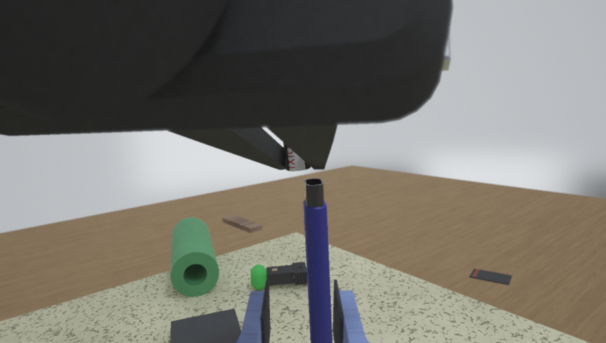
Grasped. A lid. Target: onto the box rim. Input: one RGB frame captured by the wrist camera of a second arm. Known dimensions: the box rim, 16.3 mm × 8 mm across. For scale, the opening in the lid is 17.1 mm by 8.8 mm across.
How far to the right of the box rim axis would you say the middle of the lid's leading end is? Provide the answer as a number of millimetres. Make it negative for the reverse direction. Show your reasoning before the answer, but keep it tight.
Leading end at (299, 167), box rim at (313, 181)
Gap along the axis ≈ 6.1 mm
Pushed straight on, it lands at (299, 180)
Its miss has a component of 13.6 px left
Scale that way ≈ 2.17 px/mm
Offset = 13.6 / 2.17 = 6.3 mm
So: -6.3
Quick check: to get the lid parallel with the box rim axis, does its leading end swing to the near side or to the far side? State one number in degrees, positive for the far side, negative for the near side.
0
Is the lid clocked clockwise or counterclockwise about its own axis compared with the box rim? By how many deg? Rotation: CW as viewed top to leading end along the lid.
Clockwise, 7°
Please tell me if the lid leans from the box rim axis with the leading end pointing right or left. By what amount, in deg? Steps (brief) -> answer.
Leading end at (299, 167)
10 mm back along its center line: (297, 146)
If it were straight, that would be at (298, 145)
The difference has a component of 1.1 px left
At about 2.17 px/mm, that's 1.1 / 2.17 = 0.5 mm
Its top leans asin(0.5 / 10) = 3° that way, so its leading end points right
So: Right, 3°
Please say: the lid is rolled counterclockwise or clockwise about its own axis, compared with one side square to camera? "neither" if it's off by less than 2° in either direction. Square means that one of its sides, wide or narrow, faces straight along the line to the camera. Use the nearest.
Clockwise
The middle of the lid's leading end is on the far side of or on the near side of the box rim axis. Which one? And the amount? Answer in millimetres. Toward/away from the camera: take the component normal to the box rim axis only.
Can't tell exactly from this view: somewhere between 1.0 mm to the far side and 11.0 mm to the far side. A closer look or another angle would help.
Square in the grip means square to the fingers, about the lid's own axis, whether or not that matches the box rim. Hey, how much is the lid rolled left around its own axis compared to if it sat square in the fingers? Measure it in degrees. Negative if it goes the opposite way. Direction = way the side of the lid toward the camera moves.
-11
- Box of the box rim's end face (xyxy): [304, 178, 323, 185]
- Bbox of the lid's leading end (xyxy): [286, 163, 311, 171]
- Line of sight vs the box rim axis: 78°
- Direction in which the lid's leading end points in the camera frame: [0.10, 0.98, 0.18]
